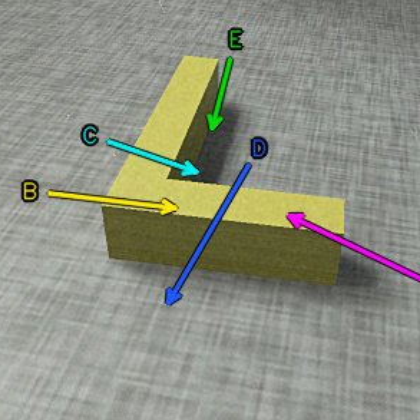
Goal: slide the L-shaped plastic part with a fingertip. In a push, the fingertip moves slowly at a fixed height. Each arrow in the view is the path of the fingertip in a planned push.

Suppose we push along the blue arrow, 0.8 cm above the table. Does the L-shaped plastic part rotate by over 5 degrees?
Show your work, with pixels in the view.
The push goes from [248, 165] to [168, 302].
In the view, it goes mostly down.
The center of mass is at [197, 170]. Projected to the push's height, it's at [197, 179].
The push's line passes right of the center of mass.
Pushing down, right of the center of mass, turns it clockwise.
Answer: Yes
